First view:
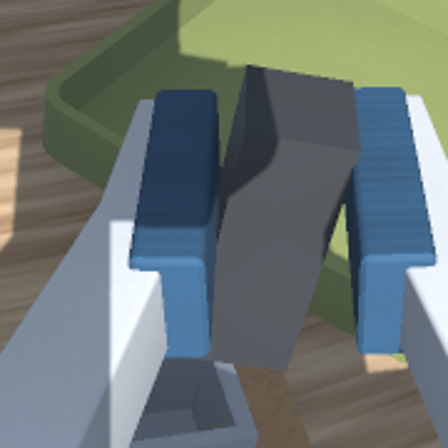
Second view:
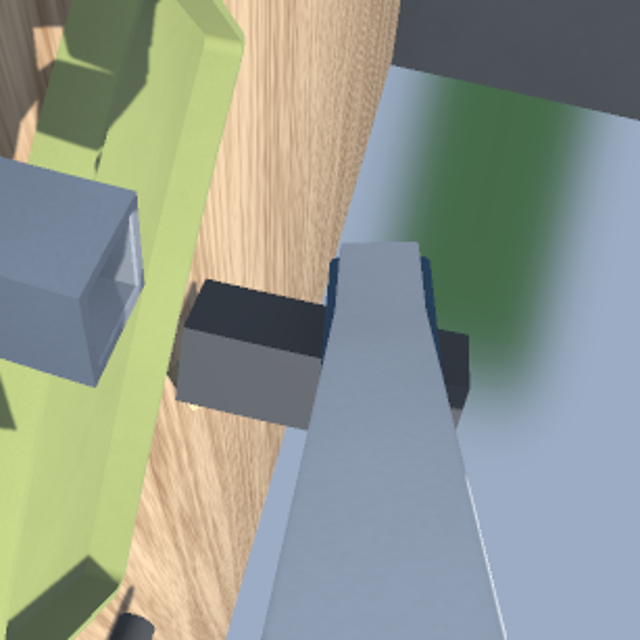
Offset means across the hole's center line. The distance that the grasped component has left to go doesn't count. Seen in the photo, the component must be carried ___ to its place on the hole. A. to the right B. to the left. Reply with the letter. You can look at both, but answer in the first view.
B

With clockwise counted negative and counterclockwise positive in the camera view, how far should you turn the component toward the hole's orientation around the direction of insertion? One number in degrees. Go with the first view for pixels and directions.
+18°

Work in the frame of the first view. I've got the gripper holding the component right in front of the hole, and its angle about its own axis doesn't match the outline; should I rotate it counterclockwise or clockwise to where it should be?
Rotate it 18° counterclockwise.

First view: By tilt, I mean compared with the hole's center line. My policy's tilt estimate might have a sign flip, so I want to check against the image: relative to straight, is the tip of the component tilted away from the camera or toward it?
The tip is tilted toward the camera.

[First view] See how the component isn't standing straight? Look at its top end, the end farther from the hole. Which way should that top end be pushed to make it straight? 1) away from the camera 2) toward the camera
2

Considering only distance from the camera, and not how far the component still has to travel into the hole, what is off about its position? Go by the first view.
It is too far from the camera
